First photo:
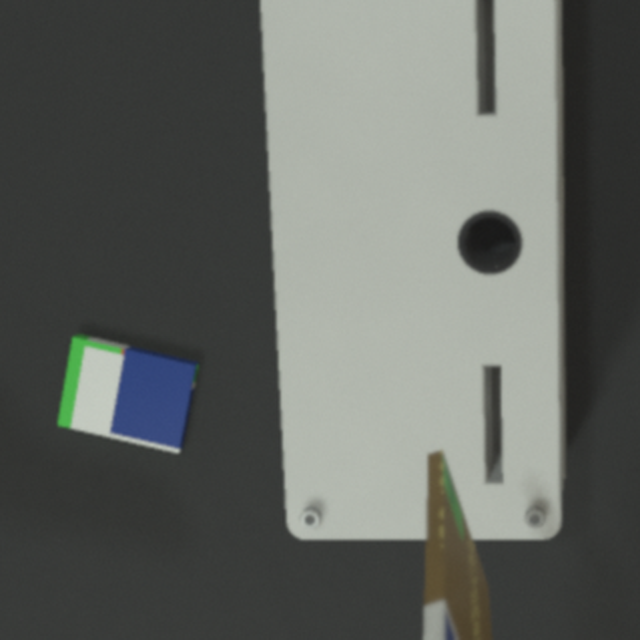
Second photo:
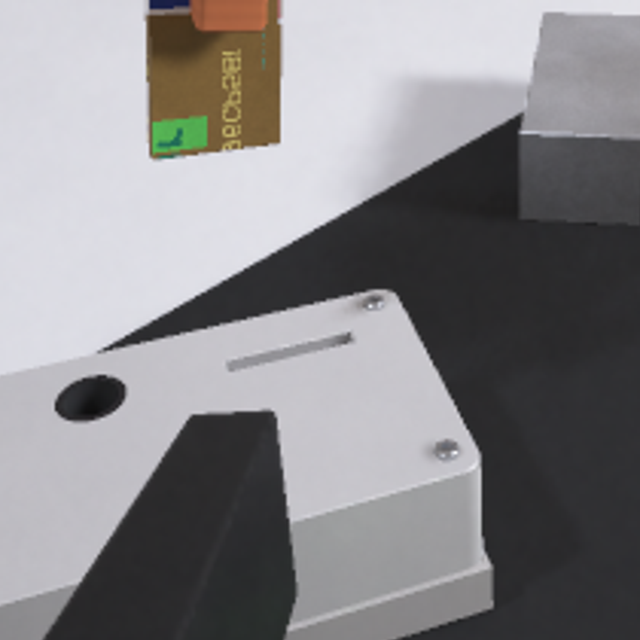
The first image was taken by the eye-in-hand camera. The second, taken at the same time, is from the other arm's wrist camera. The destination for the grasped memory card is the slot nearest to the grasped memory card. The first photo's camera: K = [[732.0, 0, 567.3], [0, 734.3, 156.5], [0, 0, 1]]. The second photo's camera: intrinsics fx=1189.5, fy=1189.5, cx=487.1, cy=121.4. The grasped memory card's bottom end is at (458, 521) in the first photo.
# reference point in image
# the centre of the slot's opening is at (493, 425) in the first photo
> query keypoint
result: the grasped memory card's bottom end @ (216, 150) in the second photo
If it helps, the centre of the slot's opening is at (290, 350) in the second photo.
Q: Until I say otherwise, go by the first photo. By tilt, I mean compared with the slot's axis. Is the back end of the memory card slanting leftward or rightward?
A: It slants rightward.

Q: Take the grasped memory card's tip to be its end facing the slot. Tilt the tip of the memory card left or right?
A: Right

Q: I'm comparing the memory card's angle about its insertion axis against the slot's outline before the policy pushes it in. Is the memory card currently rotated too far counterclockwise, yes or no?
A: Yes.

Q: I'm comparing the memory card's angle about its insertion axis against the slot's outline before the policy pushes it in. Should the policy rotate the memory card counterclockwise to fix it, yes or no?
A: No.

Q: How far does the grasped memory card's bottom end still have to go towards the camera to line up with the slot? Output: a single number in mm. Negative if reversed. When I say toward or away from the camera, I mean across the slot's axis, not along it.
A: -8.8

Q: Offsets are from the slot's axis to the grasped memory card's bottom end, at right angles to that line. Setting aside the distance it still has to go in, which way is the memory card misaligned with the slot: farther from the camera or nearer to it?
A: Nearer

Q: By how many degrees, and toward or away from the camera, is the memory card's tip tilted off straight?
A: 5.2 degrees, toward the camera.
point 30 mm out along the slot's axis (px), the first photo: (473, 509)
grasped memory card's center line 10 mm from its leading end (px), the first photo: (460, 576)
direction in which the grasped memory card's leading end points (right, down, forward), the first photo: [-0.17, -0.23, 0.96]
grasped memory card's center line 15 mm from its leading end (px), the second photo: (215, 69)
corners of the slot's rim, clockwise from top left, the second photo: (225, 360), (350, 330), (354, 340), (228, 371)
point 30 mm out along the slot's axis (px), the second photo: (276, 223)
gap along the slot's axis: 47.4 mm
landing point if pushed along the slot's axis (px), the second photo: (245, 359)
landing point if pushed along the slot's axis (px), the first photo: (494, 383)

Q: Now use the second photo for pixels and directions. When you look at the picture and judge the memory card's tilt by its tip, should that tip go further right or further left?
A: The tip should go further right.

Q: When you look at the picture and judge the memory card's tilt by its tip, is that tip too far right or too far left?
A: The tip is too far left.
